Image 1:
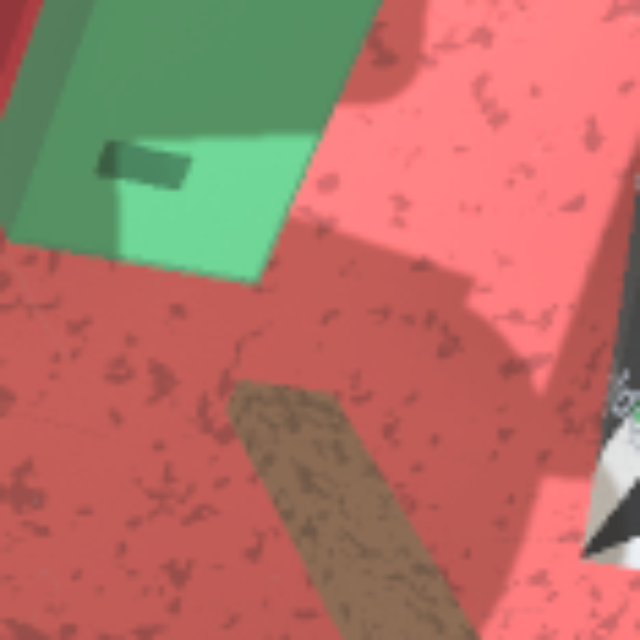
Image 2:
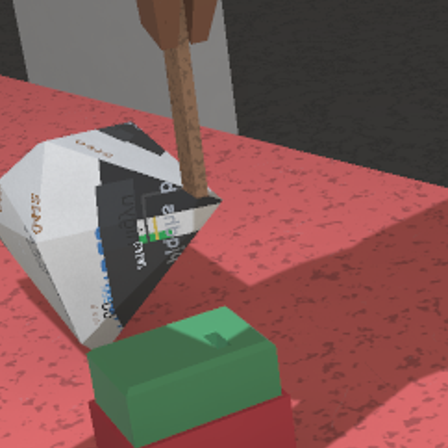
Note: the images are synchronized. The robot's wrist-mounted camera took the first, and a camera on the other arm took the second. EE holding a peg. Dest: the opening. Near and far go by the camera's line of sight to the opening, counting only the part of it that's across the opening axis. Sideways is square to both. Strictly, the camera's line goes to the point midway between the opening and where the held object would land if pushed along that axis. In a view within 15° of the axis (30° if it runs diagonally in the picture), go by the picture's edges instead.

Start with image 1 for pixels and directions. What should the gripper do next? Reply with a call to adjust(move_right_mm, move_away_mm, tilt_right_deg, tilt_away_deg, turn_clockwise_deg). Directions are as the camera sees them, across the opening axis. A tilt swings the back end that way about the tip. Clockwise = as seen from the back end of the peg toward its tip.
adjust(-0.2, -0.3, 0, 0, 0)
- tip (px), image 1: x=279, y=401
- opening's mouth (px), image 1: x=144, y=167
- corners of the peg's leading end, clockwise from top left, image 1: x=238, y=378, x=333, y=393, x=318, y=423, x=224, y=410
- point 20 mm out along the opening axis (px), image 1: x=202, y=270
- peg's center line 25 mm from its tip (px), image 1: x=394, y=607
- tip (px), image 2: x=195, y=192
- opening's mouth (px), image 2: x=216, y=339
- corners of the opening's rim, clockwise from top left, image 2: x=202, y=335, x=215, y=330, x=231, y=343, x=218, y=348
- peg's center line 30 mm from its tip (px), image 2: x=179, y=71
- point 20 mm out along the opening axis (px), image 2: x=206, y=268
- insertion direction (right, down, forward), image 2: [0.08, 0.90, 0.42]
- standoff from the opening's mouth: 40.5 mm
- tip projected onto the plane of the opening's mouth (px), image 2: x=216, y=338
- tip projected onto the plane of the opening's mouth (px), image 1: x=148, y=168
